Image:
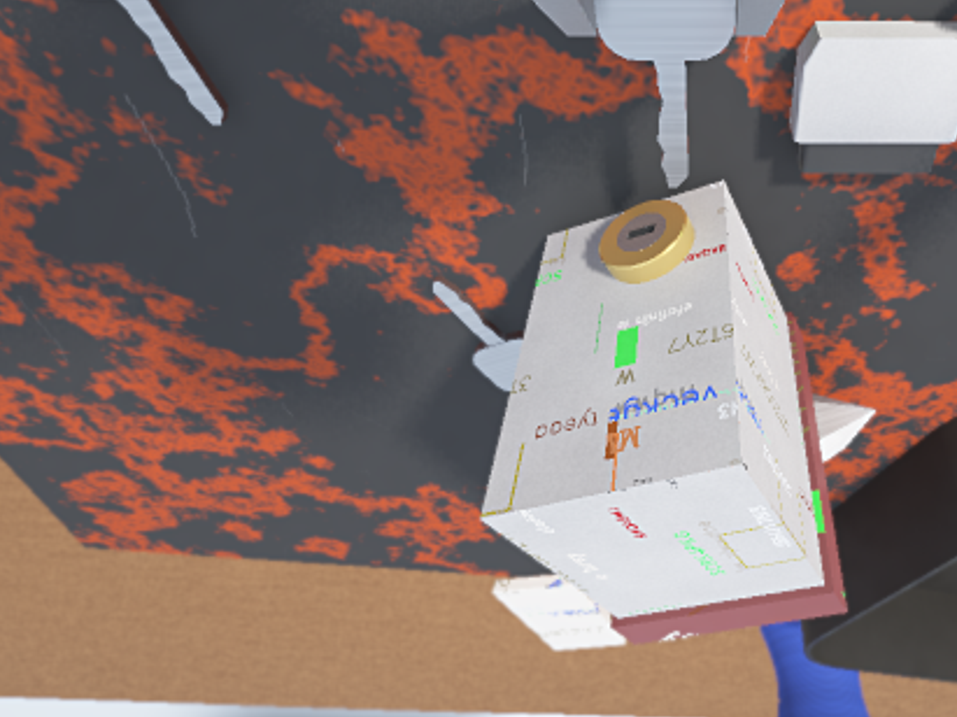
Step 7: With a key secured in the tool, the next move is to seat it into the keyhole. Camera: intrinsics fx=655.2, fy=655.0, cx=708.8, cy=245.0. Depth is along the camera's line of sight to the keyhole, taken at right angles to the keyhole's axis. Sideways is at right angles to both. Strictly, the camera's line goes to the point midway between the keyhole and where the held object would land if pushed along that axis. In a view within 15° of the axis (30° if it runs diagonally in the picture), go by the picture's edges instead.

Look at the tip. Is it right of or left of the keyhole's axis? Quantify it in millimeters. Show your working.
Tip at (673, 183), keyhole at (641, 231)
Gap along the axis ≈ 9.5 mm
Pushed straight in, it lands at (689, 214)
Its miss has a component of 50.6 px right
Scale that way ≈ 4.4 px/mm
Offset = 50.6 / 4.4 = 11.5 mm
So: Right, 11.5 mm

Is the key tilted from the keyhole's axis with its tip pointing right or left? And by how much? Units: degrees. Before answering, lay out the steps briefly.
Tip at (673, 183)
30 mm back along its center line: (667, 53)
If it were straight, that would be at (611, 64)
The difference has a component of 54.1 px right
At about 5.35 px/mm, that's 54.1 / 5.35 = 10.1 mm
Its back end leans asin(10.1 / 30) = 20° that way, so its tip points left
So: Left, 20°
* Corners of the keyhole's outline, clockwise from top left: (628, 232), (655, 223), (654, 231), (627, 239)
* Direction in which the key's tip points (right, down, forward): [0.00, 0.74, 0.67]
